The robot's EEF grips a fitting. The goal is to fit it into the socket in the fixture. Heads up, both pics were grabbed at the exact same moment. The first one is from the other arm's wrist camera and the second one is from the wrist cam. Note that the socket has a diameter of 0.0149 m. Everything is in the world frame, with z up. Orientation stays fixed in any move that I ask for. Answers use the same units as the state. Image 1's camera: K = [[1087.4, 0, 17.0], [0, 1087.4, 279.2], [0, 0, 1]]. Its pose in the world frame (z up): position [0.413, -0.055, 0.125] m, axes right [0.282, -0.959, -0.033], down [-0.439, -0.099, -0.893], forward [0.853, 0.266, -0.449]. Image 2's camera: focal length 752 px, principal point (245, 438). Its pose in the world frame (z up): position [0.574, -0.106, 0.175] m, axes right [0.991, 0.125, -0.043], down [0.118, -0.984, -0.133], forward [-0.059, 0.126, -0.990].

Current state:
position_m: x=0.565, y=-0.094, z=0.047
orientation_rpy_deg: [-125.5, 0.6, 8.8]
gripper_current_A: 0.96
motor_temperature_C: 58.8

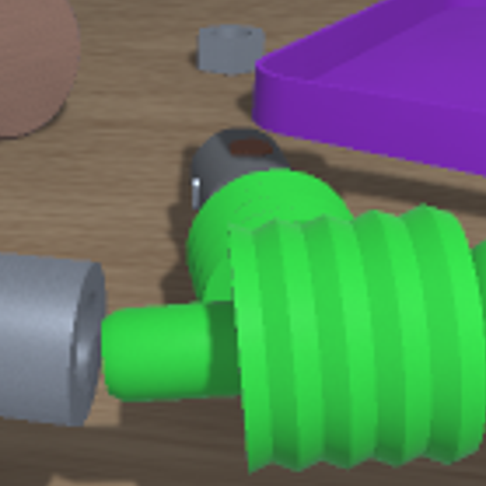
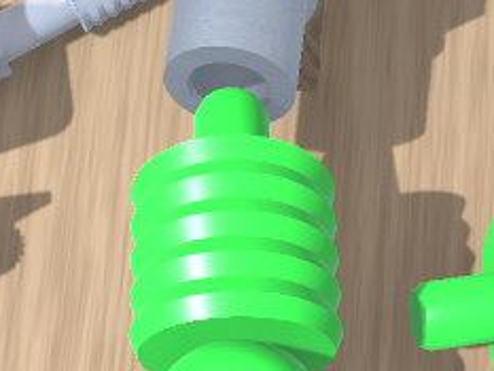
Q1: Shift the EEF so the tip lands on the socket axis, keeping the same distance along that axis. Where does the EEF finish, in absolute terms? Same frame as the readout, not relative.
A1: x=0.564, y=-0.094, z=0.049
